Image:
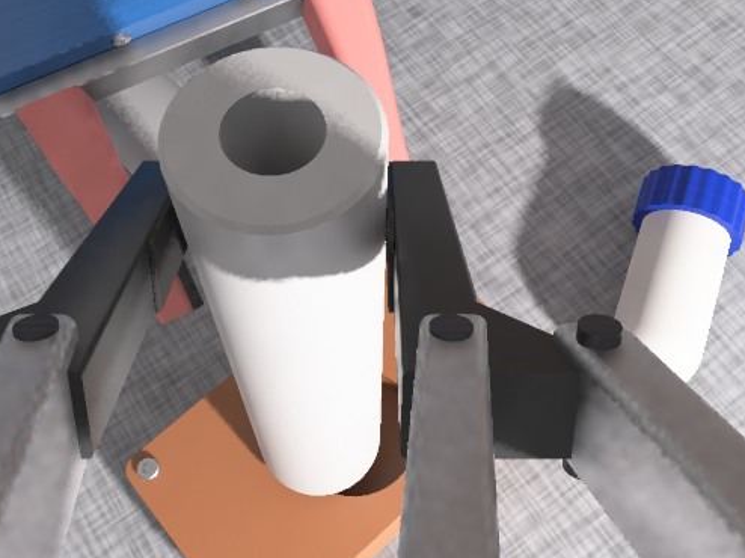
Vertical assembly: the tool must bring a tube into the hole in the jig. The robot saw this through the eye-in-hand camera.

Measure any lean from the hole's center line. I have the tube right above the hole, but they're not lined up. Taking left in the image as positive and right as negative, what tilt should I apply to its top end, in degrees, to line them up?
4°

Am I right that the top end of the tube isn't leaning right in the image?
No

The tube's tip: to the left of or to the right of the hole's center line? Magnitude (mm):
left, 9 mm

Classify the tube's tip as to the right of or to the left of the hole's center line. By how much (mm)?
left, 9 mm

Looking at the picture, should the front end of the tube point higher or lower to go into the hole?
higher

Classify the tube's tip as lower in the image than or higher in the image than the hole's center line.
lower

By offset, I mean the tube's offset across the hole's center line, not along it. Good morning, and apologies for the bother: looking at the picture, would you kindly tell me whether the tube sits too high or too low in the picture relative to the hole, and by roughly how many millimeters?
Too low, by 1 mm

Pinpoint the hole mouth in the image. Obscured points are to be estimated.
[355, 430]

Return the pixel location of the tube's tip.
[319, 434]

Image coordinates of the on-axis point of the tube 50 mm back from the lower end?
[308, 360]

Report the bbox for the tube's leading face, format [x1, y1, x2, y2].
[259, 377, 379, 495]

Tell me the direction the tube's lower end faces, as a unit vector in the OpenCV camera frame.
[0.00, 0.52, 0.86]

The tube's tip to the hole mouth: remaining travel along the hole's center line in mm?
Can't tell exactly when looking along the axis: probably 0 to 23 mm. A look from the side would settle it.

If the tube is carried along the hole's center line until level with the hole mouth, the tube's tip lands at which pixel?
[321, 437]

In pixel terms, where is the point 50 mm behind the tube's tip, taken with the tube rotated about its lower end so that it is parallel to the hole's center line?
[290, 378]
